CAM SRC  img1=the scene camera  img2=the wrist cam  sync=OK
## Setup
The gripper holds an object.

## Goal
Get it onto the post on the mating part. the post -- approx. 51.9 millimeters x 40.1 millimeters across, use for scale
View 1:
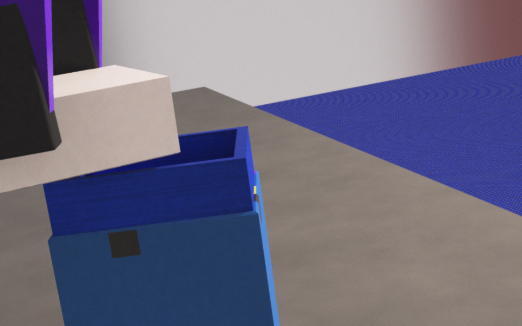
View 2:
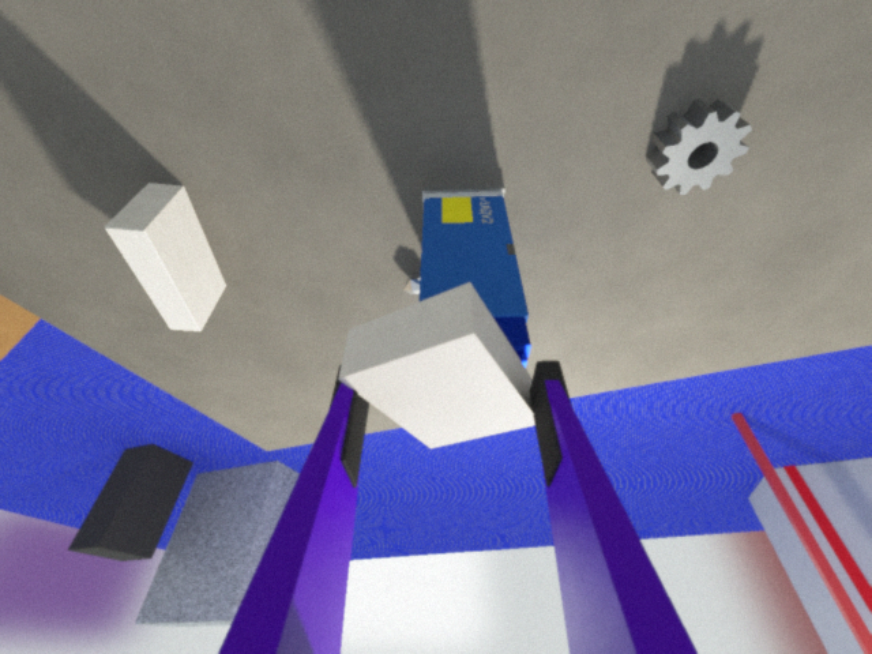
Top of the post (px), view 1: (153, 152)
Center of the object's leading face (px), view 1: (51, 162)
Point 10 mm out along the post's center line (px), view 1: (147, 117)
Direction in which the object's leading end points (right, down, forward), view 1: [0.12, 0.96, 0.24]
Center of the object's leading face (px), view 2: (447, 354)
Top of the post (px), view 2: (472, 385)
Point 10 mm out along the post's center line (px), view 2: (474, 407)
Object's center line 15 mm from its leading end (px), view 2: (447, 390)
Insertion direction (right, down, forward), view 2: [0.01, -0.75, 0.66]
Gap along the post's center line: 3.1 mm
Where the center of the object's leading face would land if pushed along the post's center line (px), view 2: (446, 347)
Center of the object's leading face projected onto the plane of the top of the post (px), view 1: (53, 174)

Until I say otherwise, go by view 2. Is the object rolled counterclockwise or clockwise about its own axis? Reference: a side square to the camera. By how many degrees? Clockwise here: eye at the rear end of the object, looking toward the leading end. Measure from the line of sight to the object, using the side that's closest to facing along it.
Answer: Counterclockwise, 27°

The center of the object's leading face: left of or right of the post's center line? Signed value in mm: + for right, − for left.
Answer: -9.4

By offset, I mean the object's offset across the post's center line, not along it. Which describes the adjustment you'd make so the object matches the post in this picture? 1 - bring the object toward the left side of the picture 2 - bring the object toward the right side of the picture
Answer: 2

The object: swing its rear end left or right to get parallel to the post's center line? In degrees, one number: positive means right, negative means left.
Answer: 0

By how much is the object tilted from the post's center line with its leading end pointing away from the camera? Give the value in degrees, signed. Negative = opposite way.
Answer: 0

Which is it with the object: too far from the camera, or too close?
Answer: Too close to the camera, 25.8 mm.

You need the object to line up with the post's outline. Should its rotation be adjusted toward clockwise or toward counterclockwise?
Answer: It should be adjusted toward clockwise.

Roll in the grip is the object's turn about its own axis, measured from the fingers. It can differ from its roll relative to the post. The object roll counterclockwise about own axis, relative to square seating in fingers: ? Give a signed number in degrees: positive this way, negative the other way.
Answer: 27

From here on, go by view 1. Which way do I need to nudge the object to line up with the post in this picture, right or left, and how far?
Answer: Right, 27.0 mm

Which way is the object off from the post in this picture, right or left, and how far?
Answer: Left, 27.0 mm
